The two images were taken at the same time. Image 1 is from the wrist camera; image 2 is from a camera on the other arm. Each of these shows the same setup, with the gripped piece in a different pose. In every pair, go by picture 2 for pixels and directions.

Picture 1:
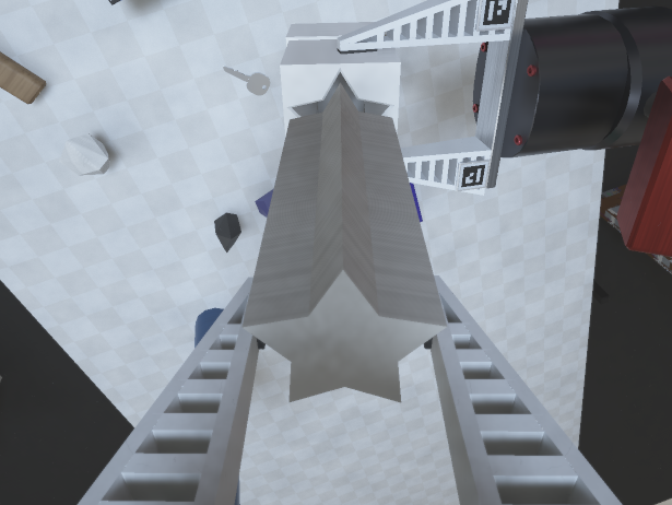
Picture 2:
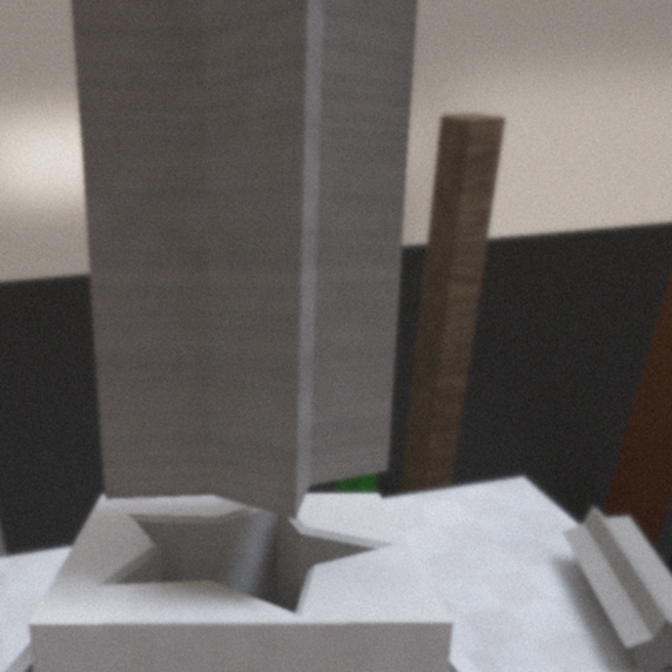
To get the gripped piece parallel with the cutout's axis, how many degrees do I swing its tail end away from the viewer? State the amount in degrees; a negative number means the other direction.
0

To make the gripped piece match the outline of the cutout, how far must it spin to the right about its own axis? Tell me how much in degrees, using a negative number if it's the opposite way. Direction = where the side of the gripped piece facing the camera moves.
0

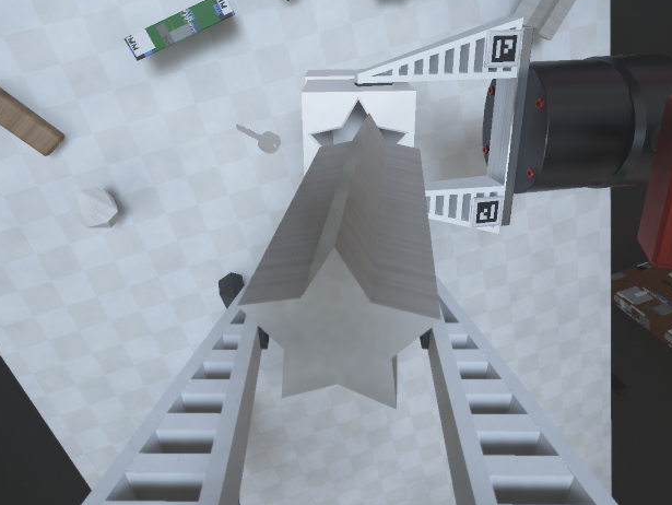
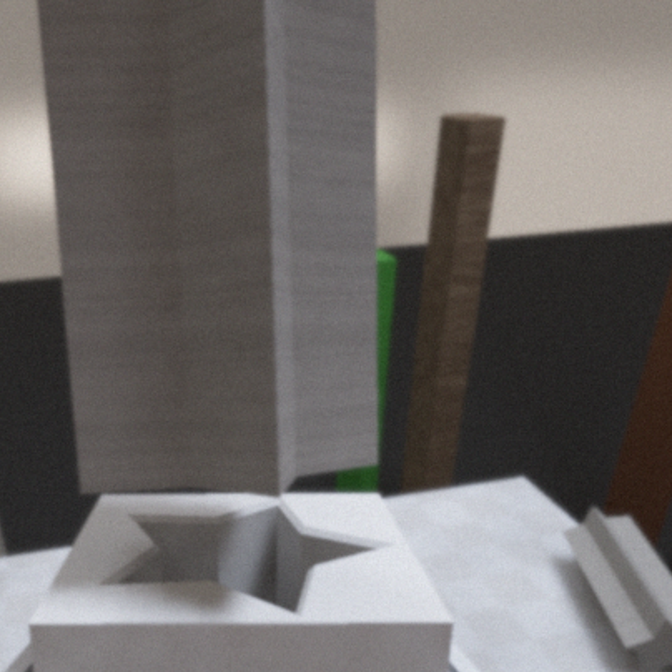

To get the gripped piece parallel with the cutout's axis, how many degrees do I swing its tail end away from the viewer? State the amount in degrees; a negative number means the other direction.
-7

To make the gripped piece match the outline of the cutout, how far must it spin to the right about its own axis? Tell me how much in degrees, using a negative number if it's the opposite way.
0
